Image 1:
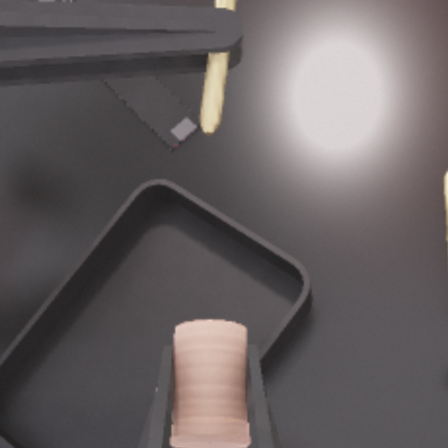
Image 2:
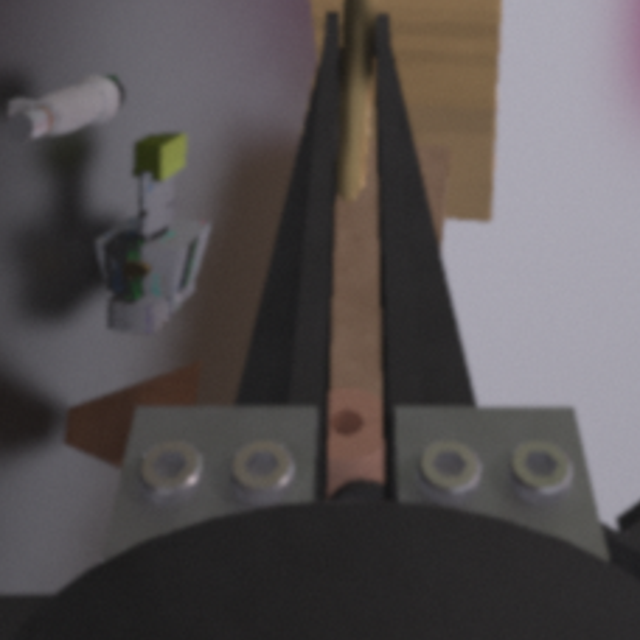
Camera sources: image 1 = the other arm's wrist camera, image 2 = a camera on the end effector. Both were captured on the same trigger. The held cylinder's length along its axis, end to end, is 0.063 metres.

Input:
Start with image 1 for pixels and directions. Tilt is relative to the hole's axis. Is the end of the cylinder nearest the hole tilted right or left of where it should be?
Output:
left

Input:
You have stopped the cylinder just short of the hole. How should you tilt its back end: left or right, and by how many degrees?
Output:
Left, 6°

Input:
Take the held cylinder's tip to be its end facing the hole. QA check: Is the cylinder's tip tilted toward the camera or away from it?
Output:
The tip is tilted 4° away from the camera.
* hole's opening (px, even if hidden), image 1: [210, 330]
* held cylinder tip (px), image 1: [208, 133]
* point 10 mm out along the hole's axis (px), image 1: [211, 294]
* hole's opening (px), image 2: [346, 422]
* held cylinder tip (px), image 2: [347, 199]
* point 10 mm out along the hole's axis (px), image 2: [346, 387]
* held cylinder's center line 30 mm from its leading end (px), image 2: [357, 52]
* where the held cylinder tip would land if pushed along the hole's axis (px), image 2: [347, 427]
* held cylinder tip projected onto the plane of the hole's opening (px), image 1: [205, 329]

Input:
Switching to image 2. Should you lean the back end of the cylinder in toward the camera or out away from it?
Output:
toward

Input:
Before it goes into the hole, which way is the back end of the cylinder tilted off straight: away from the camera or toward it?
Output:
The back end is tilted 6° away from the camera.
